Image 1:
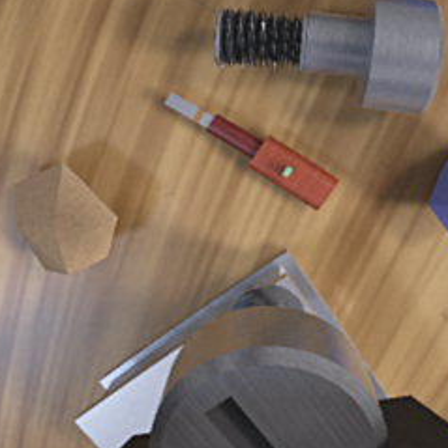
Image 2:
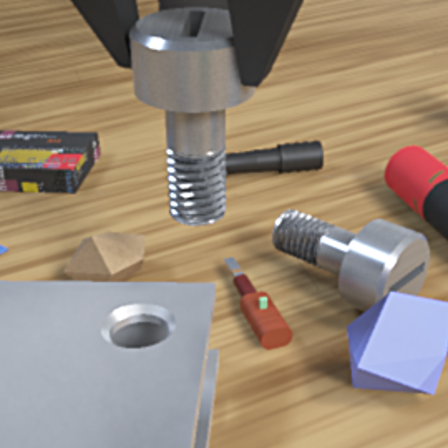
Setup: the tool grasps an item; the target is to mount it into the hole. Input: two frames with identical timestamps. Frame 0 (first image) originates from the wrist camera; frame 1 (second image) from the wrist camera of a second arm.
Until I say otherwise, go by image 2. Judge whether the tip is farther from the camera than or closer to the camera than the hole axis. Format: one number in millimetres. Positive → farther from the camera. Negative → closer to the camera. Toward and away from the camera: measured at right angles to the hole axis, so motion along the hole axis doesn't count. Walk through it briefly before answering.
Image 2: tip at [197, 212], hole at [138, 325]
Image 1: tip at [268, 319], hole at [271, 384]
Let g be the gap along the axis, d the offset away from image 2's camera, and s the offset to the right in image 2
s ≈ 19.0 mm
In image 2 it looks 28.9 mm out along the axis: 0.81 g + 0.58 d - 0.03 s = 28.9
In image 1 it looks -13.0 mm out along the axis: 0.46 g - 0.58 d - 0.68 s = -13.0
Solving: g = 23.1 mm, d = 18.5 mm
=> 18.5

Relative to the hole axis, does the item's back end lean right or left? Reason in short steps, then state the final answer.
Tip at [197, 212]
50 mm back along its center line: [193, 28]
If it were straight, that would be at [186, 27]
The difference has a component of 6.9 px right
At about 4.18 px/mm, that's 6.9 / 4.18 = 1.7 mm
Its back end leans asin(1.7 / 50) = 2° that way, so its tip points left
=> Right
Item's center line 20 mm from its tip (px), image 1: [268, 360]
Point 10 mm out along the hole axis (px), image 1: [269, 403]
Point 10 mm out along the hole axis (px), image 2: [134, 295]
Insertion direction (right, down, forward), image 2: [0.04, 0.81, 0.58]
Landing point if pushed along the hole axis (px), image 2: [202, 282]
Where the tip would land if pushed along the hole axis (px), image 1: [272, 285]

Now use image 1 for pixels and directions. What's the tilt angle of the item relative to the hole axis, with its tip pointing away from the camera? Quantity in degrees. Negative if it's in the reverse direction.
0
